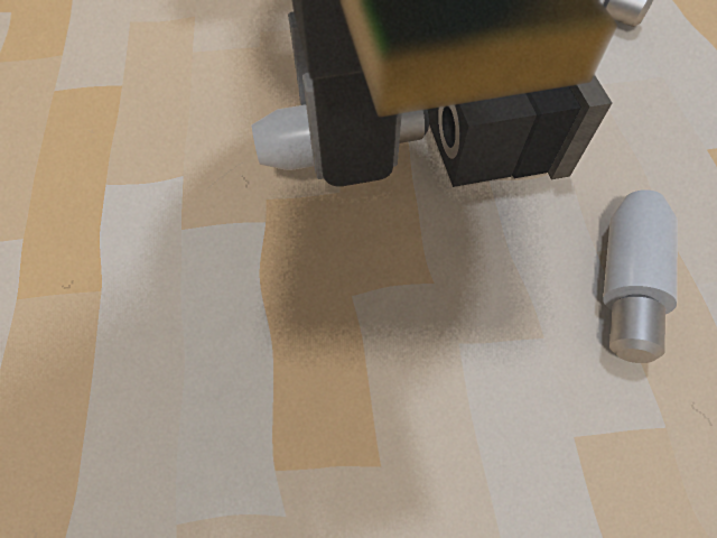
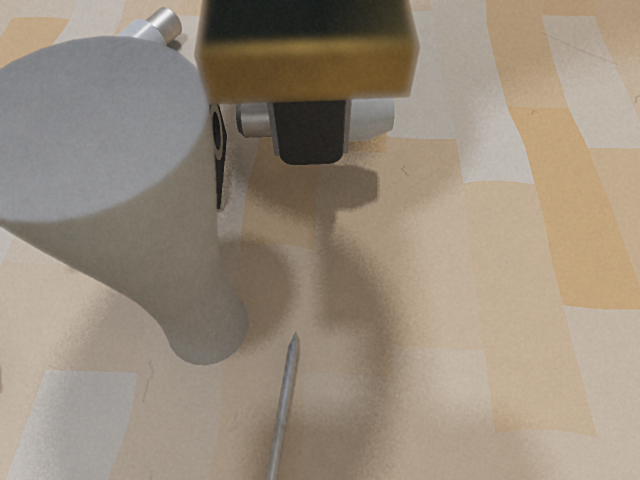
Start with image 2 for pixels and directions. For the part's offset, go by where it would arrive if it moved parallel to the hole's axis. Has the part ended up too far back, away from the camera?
No
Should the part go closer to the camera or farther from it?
Farther
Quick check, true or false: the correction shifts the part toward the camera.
False
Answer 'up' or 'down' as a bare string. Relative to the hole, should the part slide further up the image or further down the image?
down
